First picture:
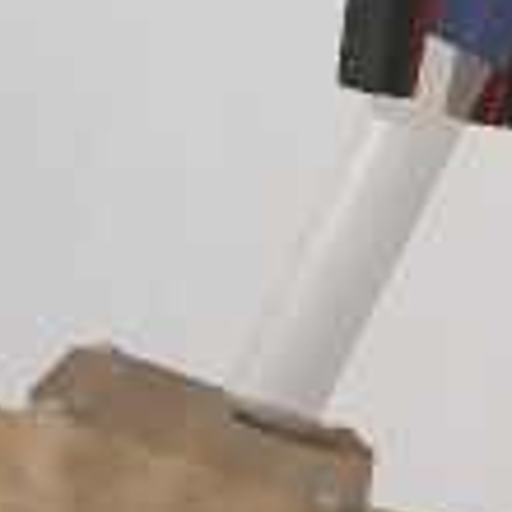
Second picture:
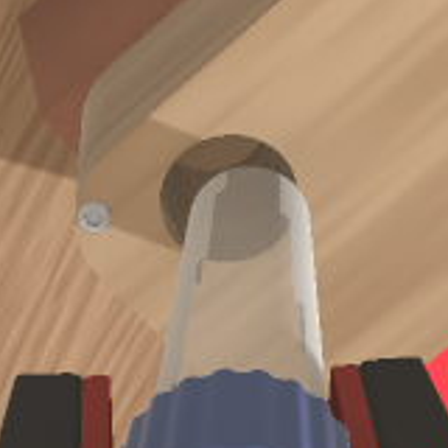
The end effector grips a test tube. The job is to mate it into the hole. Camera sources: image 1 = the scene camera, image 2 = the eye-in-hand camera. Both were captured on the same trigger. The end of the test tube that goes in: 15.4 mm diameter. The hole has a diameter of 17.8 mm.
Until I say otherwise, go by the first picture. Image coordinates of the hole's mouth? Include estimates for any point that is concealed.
[283, 430]
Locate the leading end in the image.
[264, 417]
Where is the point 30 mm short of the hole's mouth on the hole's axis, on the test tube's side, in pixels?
[345, 256]
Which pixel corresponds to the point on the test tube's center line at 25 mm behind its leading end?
[332, 279]
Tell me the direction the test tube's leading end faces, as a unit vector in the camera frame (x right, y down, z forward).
[-0.44, 0.88, 0.16]
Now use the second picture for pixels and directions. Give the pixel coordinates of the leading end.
[249, 221]
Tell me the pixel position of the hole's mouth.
[229, 199]
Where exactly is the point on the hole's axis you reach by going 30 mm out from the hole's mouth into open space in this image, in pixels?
[251, 299]
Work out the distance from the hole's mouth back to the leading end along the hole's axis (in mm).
1.0
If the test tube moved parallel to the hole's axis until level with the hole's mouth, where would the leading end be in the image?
[248, 218]
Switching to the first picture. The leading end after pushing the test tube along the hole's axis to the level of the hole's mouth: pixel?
[262, 423]
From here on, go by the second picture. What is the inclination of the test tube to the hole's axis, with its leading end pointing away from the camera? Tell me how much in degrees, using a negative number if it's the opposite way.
5
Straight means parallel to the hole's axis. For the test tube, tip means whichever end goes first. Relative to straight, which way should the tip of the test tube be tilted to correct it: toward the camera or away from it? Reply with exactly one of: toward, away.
toward
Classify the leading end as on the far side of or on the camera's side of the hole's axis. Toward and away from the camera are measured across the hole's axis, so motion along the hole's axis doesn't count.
Far side
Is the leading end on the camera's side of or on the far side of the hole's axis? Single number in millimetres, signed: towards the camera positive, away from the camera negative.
-3.2
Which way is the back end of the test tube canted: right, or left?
It's canted left.
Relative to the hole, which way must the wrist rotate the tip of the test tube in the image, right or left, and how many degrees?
Left, 5 degrees
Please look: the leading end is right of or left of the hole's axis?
Right
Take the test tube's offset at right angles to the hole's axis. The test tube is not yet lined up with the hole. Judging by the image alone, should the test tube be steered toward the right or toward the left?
Toward the left
